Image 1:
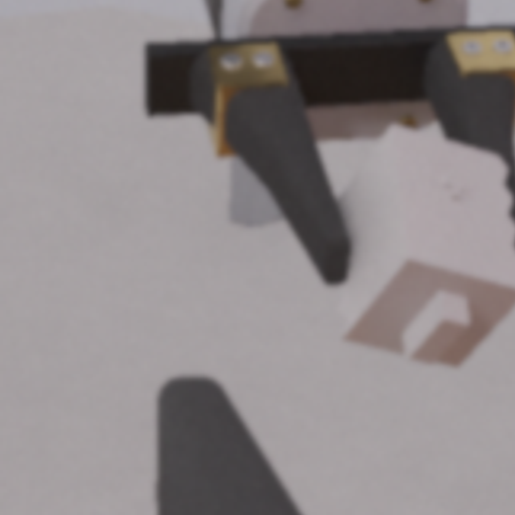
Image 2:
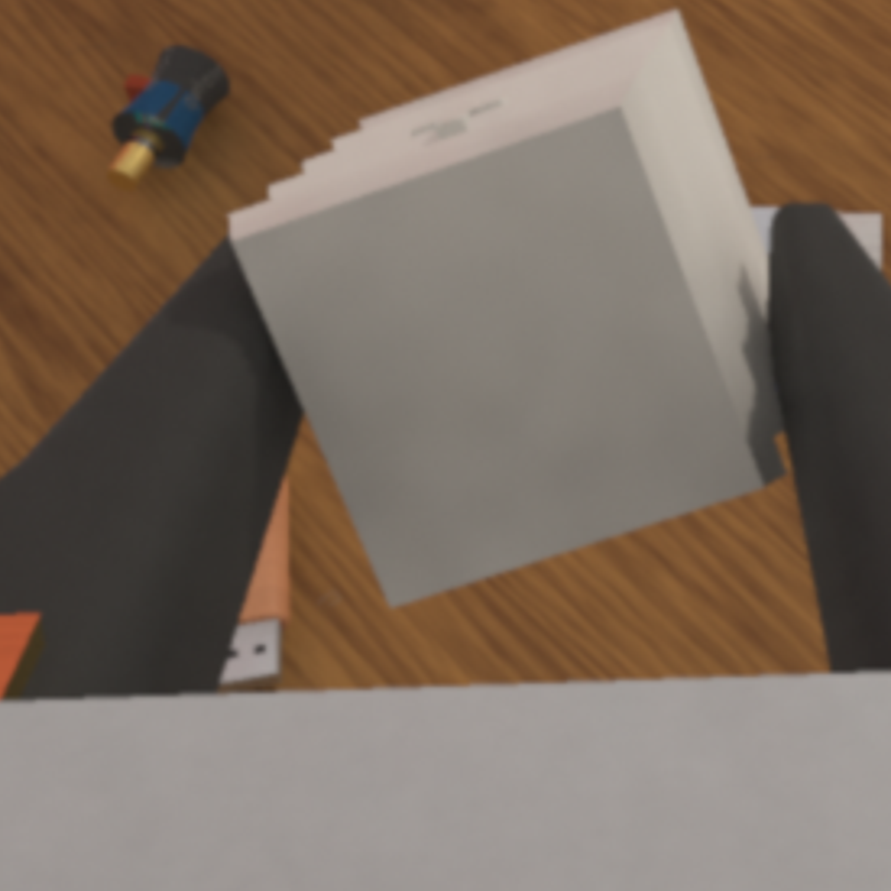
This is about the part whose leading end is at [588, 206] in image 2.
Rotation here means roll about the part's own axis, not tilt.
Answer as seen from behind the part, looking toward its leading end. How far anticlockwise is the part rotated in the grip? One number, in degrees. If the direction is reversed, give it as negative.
+20
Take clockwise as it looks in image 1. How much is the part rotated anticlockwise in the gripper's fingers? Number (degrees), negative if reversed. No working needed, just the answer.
-20
